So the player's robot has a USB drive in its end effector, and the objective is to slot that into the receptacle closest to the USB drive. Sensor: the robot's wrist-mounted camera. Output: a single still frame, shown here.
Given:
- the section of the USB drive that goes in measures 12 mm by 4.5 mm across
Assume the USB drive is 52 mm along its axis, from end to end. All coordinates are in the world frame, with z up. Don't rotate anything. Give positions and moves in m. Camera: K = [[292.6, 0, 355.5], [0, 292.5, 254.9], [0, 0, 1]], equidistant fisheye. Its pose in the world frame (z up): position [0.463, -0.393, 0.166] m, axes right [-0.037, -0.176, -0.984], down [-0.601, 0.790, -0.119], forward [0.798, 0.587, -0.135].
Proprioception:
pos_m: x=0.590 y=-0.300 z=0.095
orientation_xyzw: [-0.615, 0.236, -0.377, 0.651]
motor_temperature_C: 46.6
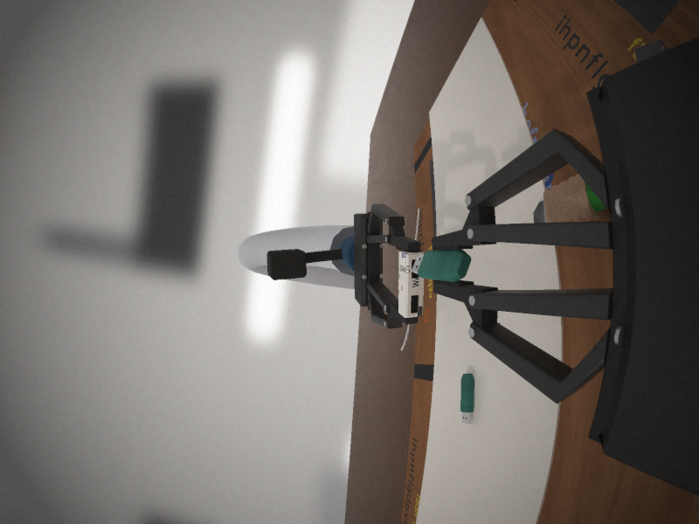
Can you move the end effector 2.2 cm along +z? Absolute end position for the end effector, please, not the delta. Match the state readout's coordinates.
x=0.590 y=-0.300 z=0.117
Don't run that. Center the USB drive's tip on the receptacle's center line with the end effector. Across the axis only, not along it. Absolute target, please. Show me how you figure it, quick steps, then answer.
Now at x=0.590 y=-0.300 z=0.095
Move by x=-0.002 y=0.004 z=-0.005
x: 0.590 - 0.002 = 0.588
y: -0.300 + 0.004 = -0.296
z: 0.095 - 0.005 = 0.090
Final answer: x=0.588 y=-0.296 z=0.090
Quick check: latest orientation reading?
[-0.615, 0.236, -0.377, 0.651]
